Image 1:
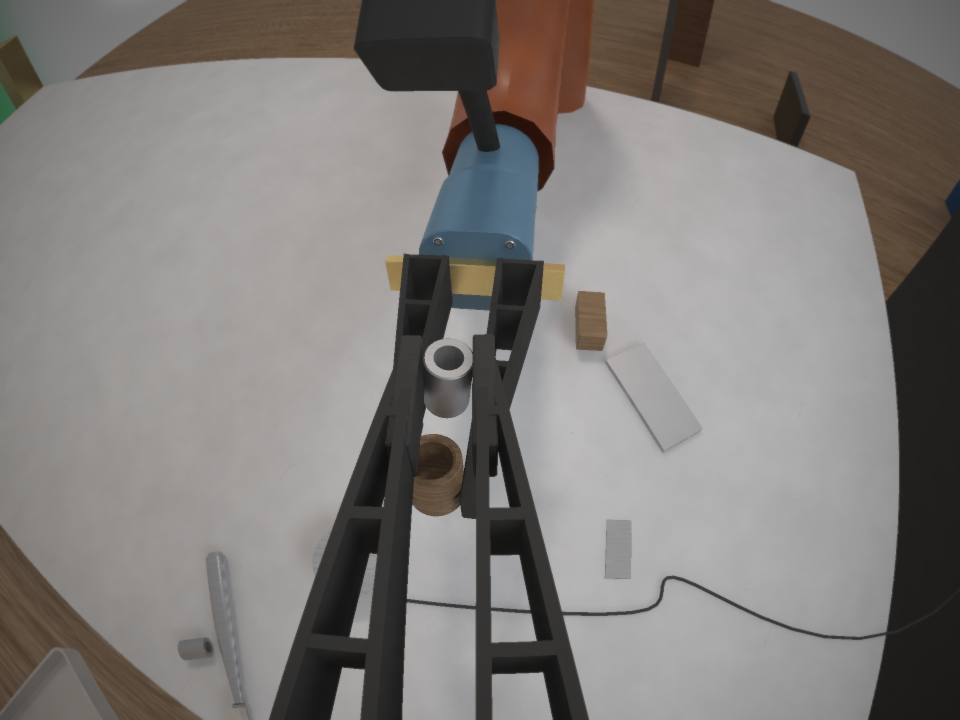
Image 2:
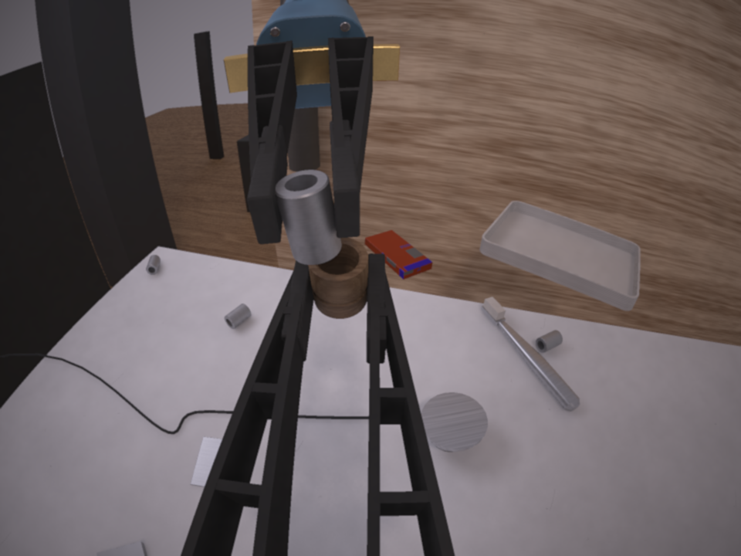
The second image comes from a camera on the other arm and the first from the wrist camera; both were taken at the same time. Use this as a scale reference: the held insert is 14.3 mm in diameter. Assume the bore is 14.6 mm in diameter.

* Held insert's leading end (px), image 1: (446, 398)
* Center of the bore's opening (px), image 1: (431, 458)
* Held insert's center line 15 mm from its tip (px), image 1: (448, 371)
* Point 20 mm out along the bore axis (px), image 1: (424, 422)
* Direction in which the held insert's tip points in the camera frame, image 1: [-0.08, 0.59, 0.80]
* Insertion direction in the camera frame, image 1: [0.02, 0.69, 0.73]
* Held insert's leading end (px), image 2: (316, 248)
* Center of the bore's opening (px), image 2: (337, 256)
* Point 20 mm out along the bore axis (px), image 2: (334, 211)
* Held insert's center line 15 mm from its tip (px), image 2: (306, 204)
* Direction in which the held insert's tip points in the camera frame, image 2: [0.10, 0.72, 0.68]
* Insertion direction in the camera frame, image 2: [-0.01, 0.64, 0.76]
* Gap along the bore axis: 16.7 mm
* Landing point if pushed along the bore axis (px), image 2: (321, 285)
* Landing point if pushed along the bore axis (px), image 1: (449, 429)

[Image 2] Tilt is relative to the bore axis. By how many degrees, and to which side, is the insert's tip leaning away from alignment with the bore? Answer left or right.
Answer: 6 degrees, right

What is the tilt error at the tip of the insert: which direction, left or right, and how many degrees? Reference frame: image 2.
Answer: Right, 6°

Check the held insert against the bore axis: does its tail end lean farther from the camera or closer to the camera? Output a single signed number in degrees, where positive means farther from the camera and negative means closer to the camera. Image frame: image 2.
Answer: 7

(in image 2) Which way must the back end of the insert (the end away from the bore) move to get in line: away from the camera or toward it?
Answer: Toward it

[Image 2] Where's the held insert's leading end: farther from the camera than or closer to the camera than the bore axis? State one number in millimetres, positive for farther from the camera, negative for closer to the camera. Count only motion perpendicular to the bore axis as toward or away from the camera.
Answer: -11.6

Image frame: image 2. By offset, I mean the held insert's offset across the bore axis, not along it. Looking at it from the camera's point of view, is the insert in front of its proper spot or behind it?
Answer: front
